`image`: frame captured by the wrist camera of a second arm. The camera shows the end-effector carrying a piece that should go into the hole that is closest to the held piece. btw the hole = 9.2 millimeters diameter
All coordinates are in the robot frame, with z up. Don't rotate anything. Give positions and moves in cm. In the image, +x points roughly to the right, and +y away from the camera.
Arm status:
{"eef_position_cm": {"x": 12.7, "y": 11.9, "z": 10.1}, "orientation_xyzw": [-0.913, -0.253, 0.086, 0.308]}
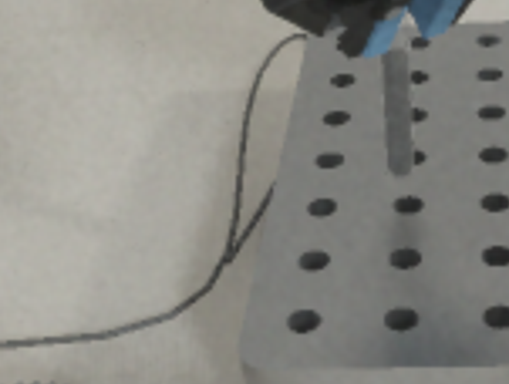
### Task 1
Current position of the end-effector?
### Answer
{"x": 12.7, "y": 11.9, "z": 10.1}
